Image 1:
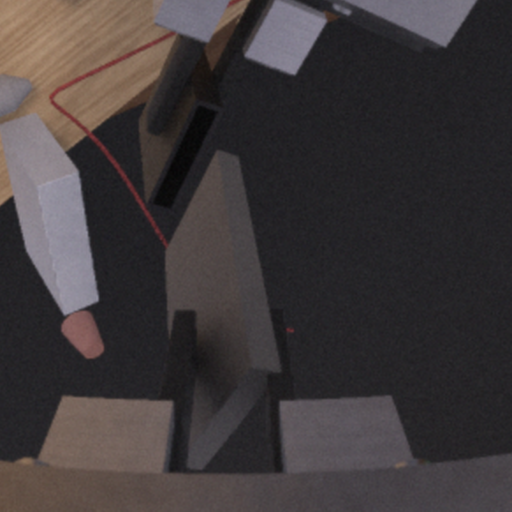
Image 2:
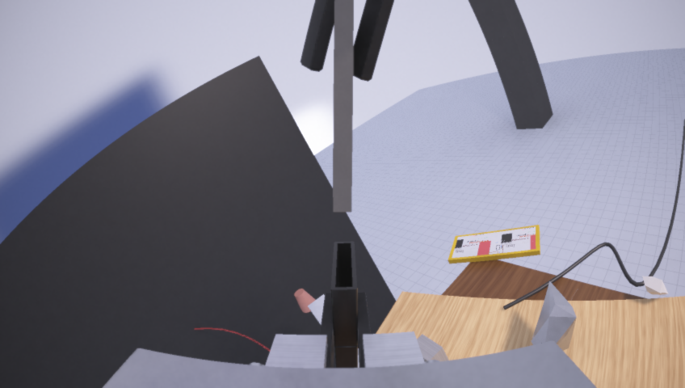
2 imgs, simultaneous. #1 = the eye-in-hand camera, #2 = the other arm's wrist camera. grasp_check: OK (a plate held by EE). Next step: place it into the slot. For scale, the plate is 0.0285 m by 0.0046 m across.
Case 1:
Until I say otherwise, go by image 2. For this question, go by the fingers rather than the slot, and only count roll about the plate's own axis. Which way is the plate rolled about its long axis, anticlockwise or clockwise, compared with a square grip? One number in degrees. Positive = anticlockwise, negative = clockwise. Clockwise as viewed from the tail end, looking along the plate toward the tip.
-25

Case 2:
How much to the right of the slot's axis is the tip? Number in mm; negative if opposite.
-0.1

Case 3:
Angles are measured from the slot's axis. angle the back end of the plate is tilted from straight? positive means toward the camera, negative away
-4°

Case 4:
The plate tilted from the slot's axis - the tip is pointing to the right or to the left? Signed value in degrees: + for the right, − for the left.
-2

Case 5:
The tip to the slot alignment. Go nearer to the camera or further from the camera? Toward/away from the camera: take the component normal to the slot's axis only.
Further
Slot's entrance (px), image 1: (183, 159)
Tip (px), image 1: (199, 206)
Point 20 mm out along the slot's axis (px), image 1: (193, 208)
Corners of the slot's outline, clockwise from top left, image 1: (198, 104), (218, 111), (170, 209), (151, 203)
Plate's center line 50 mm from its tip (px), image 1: (222, 406)
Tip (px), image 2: (341, 198)
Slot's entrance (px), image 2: (344, 262)
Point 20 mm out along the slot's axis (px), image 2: (342, 203)
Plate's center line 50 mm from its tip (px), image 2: (343, 25)
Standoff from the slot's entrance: 22.4 mm
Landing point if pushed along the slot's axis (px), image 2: (343, 266)
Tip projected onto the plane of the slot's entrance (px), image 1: (188, 151)

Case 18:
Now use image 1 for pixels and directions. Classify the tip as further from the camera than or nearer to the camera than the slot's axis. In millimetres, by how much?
Nearer, 2.0 mm

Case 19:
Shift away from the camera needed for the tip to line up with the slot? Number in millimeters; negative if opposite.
2.0
